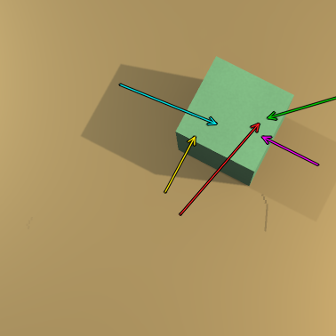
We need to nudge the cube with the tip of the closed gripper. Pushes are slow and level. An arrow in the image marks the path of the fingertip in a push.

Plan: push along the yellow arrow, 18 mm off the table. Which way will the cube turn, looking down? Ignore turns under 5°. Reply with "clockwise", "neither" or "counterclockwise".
clockwise
